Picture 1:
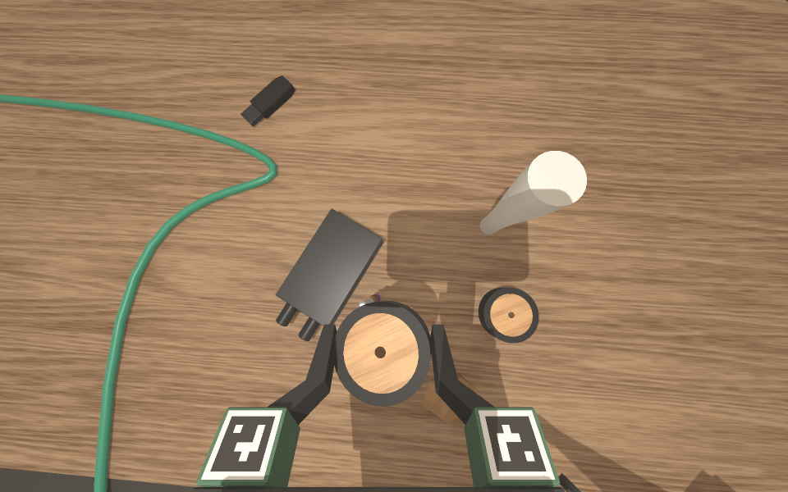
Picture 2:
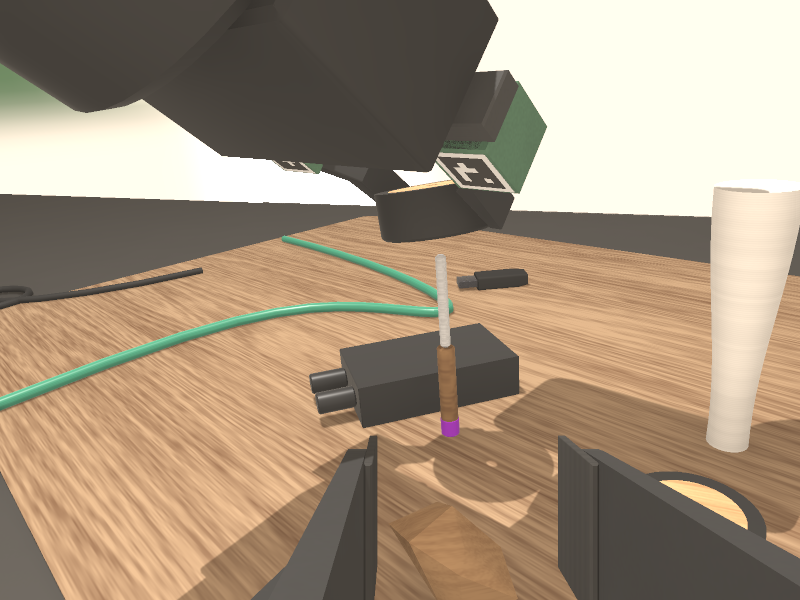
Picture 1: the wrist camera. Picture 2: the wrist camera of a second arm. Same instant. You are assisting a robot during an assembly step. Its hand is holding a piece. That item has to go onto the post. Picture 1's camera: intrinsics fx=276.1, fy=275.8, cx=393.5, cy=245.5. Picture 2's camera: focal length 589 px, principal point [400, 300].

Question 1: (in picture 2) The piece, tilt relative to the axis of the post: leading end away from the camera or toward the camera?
Toward
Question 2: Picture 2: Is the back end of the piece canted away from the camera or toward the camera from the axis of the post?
Away
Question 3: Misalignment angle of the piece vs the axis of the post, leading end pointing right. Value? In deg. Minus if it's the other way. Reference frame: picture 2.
5
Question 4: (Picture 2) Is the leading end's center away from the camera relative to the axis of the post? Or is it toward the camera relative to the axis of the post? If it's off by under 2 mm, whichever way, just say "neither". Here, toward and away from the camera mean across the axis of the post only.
Toward
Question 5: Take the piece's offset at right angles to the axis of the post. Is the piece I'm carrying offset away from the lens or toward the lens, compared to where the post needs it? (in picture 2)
It's offset toward the lens.
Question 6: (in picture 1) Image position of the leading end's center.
[387, 345]
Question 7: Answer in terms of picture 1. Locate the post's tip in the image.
[362, 305]
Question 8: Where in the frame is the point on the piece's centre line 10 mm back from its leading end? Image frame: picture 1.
[382, 350]
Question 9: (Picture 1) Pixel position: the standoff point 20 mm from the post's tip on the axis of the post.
[355, 309]
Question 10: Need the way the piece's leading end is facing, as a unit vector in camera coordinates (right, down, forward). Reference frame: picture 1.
[0.17, 0.17, 0.97]
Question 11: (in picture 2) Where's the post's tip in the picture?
[440, 254]
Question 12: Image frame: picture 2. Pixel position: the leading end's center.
[438, 231]
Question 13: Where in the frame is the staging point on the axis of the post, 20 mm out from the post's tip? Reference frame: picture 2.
[437, 196]
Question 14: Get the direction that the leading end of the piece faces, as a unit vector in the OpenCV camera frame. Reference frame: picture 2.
[0.16, 0.96, 0.22]
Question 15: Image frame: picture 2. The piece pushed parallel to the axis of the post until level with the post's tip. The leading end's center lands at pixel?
[441, 271]
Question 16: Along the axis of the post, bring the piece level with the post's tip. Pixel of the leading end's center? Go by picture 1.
[389, 339]
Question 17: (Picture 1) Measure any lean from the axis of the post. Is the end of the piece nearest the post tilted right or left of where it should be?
right
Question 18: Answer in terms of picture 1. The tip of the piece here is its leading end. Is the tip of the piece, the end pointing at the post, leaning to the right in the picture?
Yes
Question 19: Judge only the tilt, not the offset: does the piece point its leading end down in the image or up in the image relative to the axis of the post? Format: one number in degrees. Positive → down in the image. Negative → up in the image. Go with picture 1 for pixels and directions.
1
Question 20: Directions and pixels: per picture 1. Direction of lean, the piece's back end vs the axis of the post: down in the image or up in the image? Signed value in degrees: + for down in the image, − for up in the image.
-1
